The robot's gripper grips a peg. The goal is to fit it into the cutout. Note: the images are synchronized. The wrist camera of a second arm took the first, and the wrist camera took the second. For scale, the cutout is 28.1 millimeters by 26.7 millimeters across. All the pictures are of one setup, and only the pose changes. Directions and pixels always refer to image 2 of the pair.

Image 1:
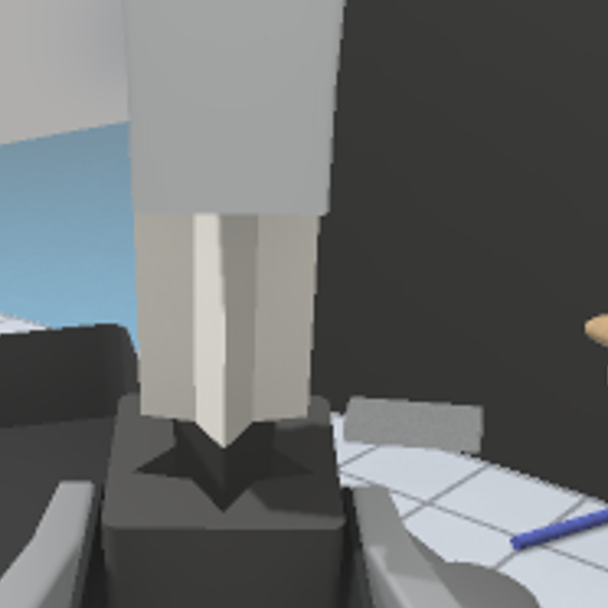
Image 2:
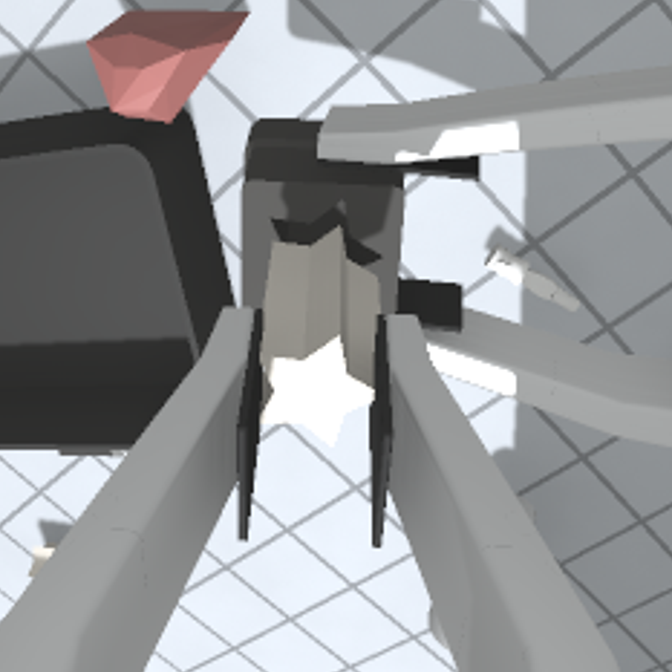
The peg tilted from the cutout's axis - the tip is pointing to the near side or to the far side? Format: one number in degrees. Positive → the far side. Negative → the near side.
0
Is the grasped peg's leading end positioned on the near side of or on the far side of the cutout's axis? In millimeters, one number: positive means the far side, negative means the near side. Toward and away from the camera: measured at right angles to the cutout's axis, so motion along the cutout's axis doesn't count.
0.0
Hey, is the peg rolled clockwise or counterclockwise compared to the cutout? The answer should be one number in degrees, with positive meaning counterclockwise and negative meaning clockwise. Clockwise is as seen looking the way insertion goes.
0
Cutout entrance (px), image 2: (320, 254)
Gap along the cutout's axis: 10.1 mm

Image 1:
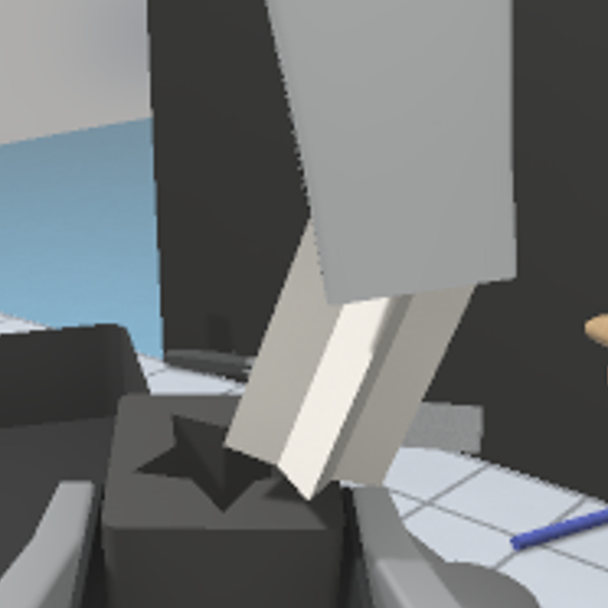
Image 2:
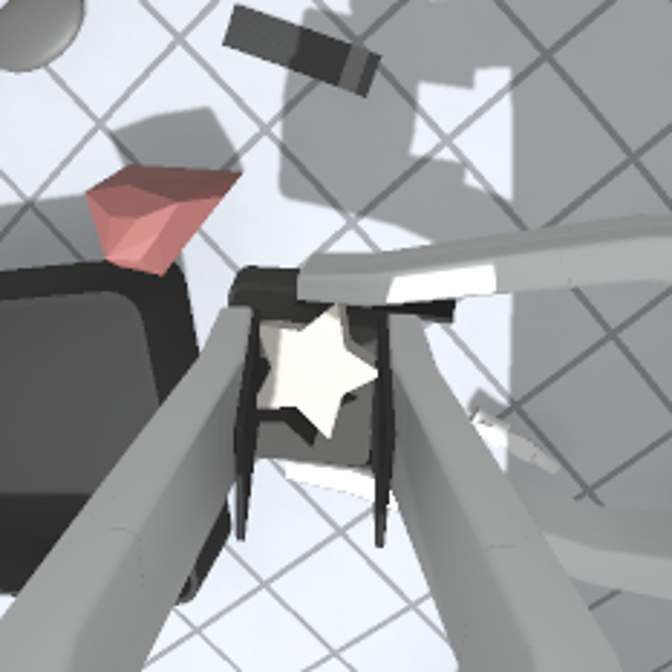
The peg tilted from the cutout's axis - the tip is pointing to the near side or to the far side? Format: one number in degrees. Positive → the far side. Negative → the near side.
17
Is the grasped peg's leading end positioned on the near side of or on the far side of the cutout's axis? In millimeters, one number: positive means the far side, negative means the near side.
-11.9
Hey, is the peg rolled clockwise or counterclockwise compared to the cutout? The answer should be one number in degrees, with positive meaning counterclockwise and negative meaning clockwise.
1
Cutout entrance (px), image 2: (296, 393)
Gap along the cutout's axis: 5.0 mm

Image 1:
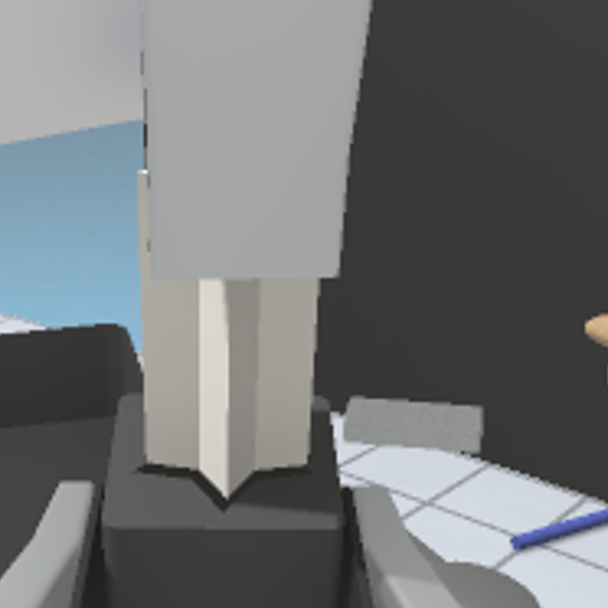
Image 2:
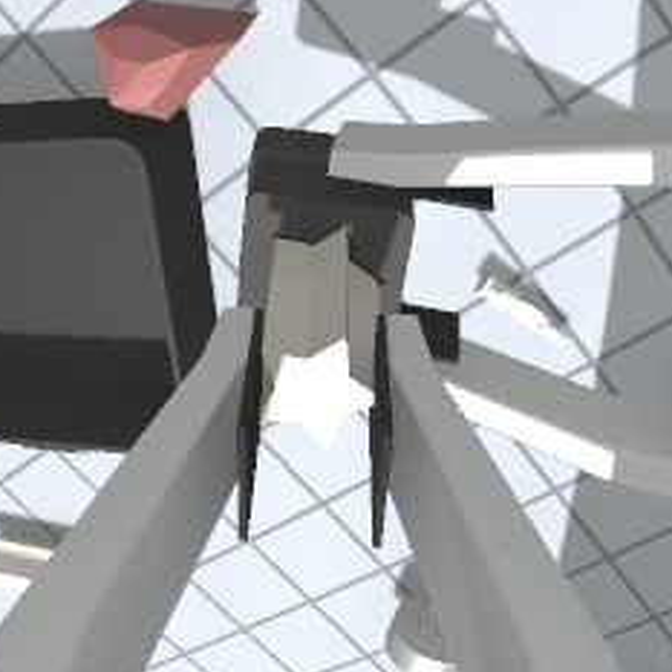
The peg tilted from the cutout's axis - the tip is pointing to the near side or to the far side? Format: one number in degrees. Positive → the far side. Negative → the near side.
0
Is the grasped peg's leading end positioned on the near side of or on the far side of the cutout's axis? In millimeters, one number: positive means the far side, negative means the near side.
-0.6
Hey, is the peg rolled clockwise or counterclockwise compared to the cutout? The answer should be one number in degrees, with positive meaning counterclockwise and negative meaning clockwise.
0
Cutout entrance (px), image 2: (322, 274)
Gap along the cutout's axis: 1.0 mm

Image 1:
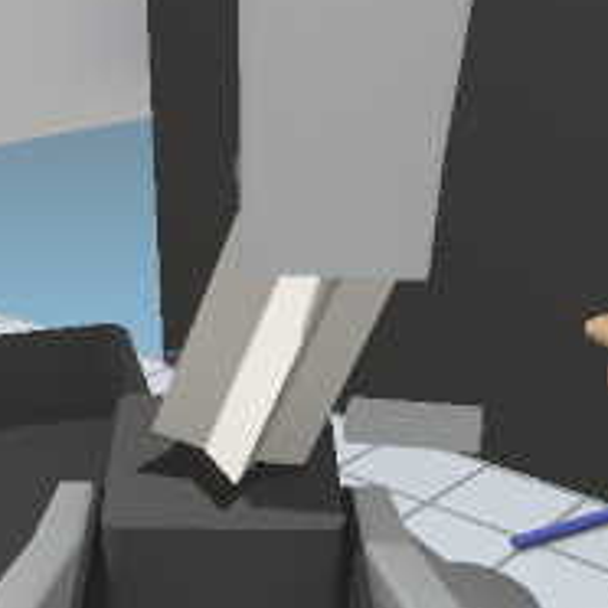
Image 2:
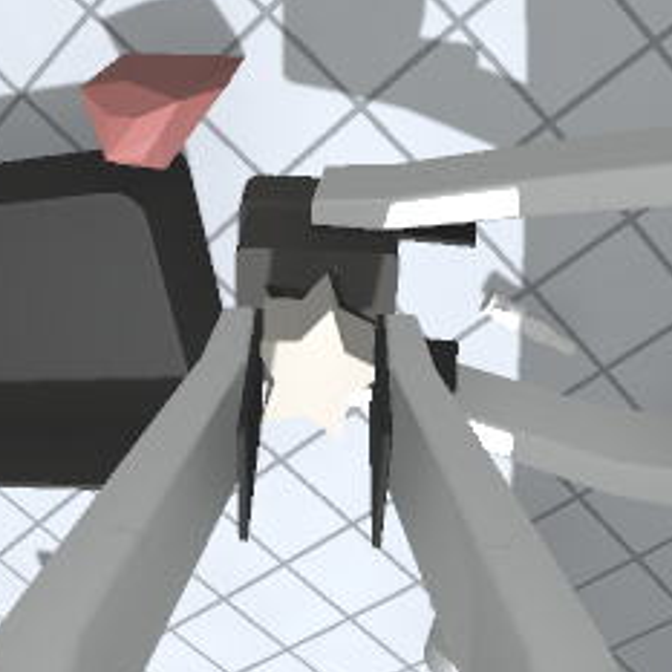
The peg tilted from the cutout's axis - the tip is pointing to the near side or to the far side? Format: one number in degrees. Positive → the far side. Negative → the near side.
19
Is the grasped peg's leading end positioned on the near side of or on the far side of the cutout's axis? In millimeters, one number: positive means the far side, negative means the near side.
-0.4
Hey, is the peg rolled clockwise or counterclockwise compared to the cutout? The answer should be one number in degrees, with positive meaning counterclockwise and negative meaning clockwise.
7
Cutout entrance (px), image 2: (314, 319)
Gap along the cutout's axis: 4.4 mm

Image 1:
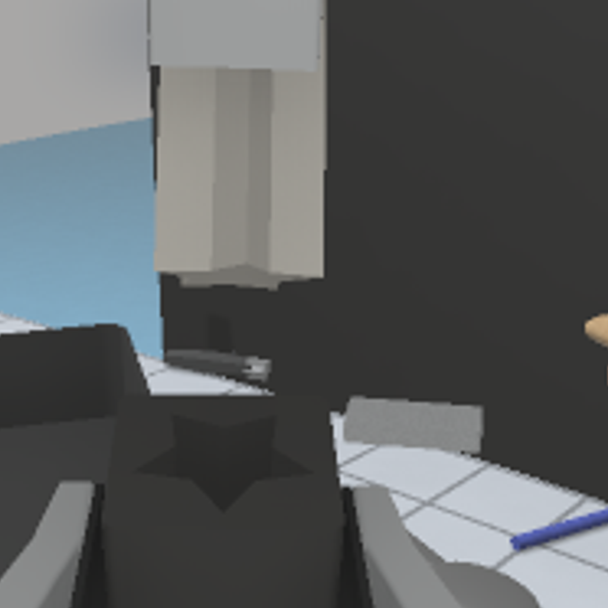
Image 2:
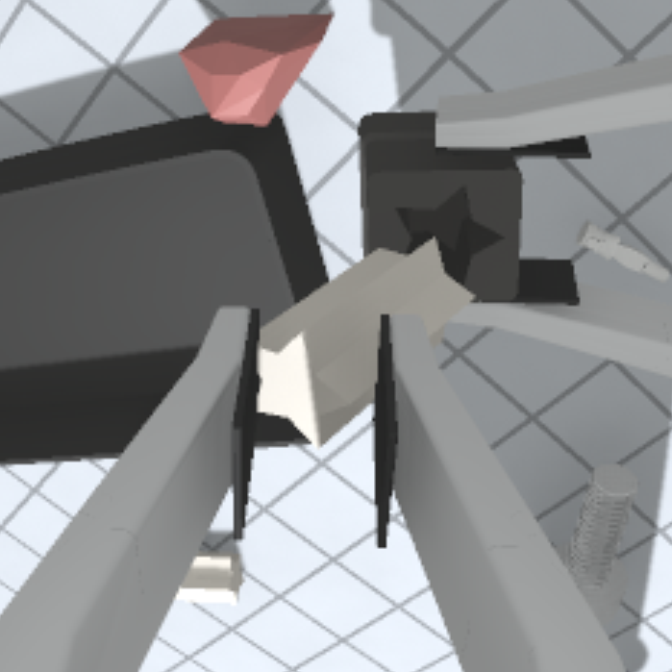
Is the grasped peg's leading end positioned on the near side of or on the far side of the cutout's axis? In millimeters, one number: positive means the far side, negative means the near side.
-2.7
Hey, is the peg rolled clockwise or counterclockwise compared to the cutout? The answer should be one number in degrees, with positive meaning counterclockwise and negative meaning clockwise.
5
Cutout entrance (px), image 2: (445, 238)
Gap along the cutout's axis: 27.3 mm
